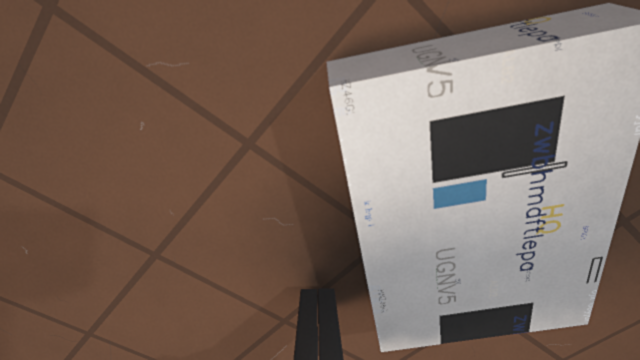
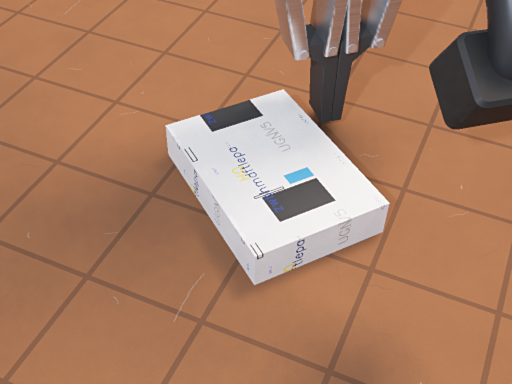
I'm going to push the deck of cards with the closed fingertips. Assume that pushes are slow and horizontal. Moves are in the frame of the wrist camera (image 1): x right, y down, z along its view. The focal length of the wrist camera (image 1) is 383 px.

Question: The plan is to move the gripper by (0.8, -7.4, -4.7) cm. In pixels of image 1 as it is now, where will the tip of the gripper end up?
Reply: (349, 60)

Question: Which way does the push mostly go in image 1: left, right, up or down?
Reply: up

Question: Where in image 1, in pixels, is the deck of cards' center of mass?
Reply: (473, 209)

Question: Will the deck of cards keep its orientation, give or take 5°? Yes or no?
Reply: No

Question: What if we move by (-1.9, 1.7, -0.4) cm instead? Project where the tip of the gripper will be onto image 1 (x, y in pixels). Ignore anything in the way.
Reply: (263, 358)
